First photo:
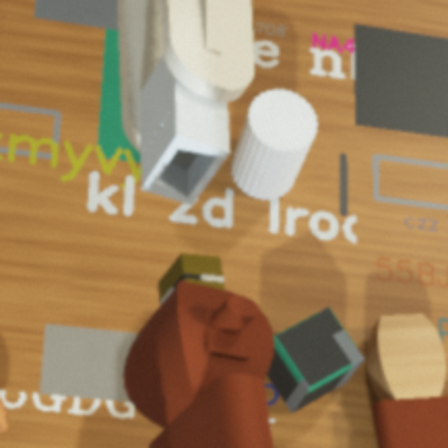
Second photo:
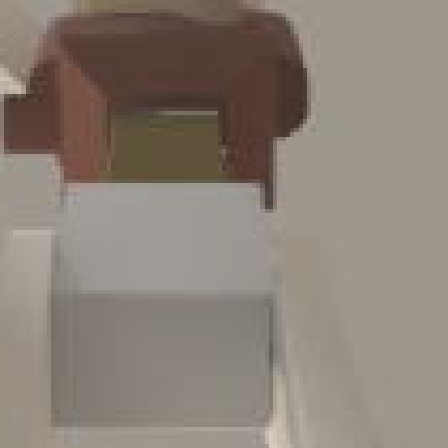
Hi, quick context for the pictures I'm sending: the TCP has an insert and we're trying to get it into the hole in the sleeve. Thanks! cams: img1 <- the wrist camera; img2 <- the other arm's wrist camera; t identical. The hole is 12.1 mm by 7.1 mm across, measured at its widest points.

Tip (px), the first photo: (186, 270)
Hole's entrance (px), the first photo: (184, 171)
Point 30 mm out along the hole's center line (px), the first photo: (188, 311)
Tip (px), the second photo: (166, 160)
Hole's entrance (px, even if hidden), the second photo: (163, 244)
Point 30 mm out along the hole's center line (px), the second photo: (164, 133)
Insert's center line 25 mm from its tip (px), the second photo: (167, 104)
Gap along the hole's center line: 21.7 mm
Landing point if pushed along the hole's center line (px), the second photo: (165, 244)
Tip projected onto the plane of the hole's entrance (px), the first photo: (183, 172)
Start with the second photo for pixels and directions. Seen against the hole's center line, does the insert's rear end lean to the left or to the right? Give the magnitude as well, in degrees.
0°
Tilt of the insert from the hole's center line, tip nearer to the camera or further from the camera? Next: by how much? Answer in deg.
5° nearer
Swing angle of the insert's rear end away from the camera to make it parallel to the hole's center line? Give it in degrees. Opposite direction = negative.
-5
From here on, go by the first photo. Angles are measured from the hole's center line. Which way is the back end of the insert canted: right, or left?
It's canted right.
